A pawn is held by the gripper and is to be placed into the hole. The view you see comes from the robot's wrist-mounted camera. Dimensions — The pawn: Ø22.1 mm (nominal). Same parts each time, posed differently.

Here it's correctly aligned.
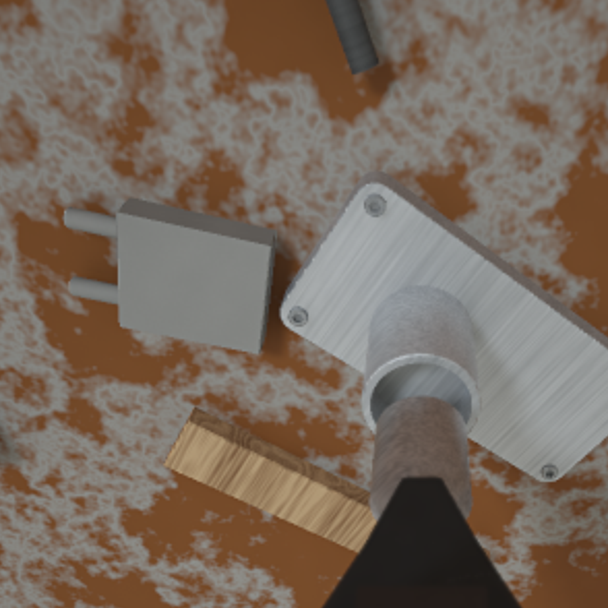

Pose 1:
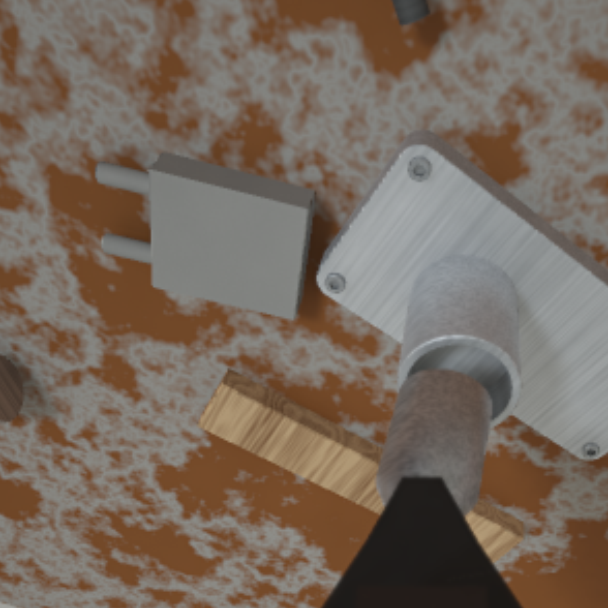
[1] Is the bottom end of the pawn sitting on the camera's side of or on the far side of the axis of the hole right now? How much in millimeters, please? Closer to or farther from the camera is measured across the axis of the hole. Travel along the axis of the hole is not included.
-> camera's side, 2.4 mm
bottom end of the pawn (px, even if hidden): (445, 402)
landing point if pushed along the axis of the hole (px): (446, 380)
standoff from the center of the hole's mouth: 8.3 mm

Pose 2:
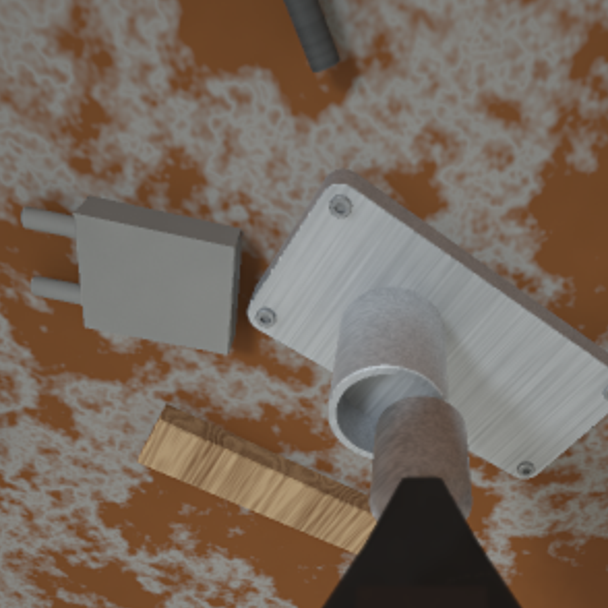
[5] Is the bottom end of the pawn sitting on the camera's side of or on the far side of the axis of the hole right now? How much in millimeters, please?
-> camera's side, 1.0 mm
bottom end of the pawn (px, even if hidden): (421, 433)
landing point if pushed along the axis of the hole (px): (421, 414)
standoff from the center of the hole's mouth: 7.0 mm
